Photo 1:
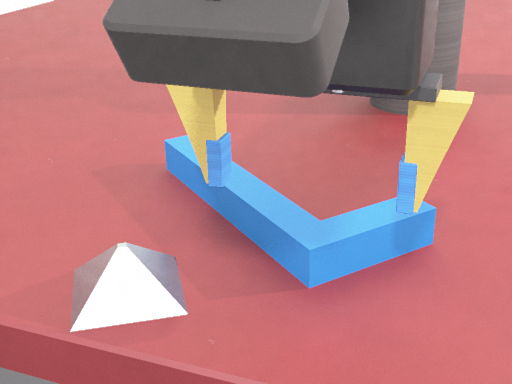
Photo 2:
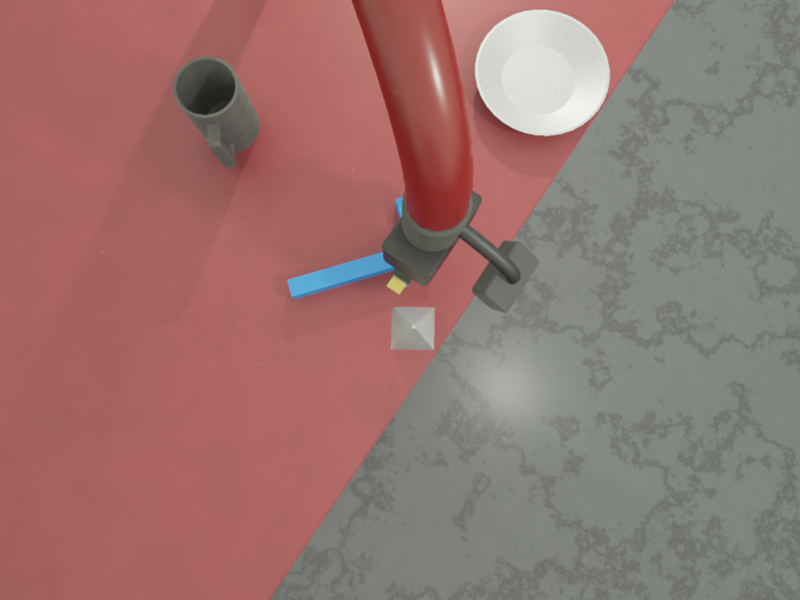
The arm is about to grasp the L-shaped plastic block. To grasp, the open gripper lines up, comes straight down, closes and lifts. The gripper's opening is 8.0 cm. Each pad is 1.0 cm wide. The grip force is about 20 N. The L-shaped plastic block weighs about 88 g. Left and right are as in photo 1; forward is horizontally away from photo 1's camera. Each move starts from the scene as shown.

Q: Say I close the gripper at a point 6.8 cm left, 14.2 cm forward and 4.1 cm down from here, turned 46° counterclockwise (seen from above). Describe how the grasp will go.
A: It's held firmly, and lifts cleanly.

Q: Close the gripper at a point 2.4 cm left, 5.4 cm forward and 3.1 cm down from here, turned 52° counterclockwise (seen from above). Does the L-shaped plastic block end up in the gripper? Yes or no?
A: Yes

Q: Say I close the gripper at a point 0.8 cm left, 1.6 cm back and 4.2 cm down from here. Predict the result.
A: The fingers miss it, and close on air.
